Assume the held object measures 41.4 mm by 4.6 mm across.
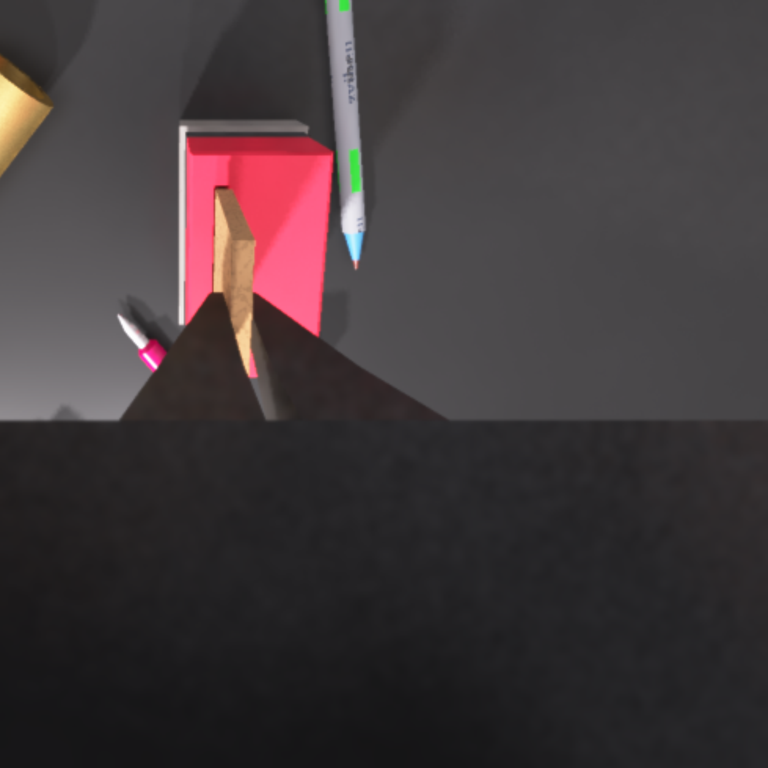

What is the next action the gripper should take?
It's lined up and straight, so guide it straight in.
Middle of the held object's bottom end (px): [222, 261]
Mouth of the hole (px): [220, 256]
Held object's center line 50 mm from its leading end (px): [237, 325]
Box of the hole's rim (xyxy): [211, 185, 231, 322]
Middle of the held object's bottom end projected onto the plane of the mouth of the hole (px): [221, 256]
